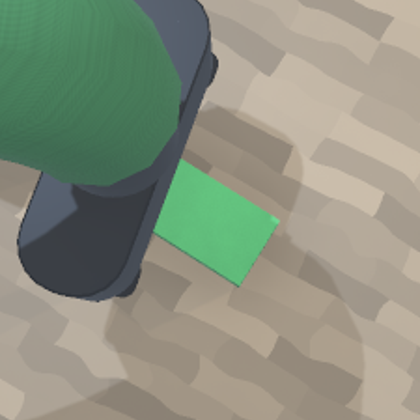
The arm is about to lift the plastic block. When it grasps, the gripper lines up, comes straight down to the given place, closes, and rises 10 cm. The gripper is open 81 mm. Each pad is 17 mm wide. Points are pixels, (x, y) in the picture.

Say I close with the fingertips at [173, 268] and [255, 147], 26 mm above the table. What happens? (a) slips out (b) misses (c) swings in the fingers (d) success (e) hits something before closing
d
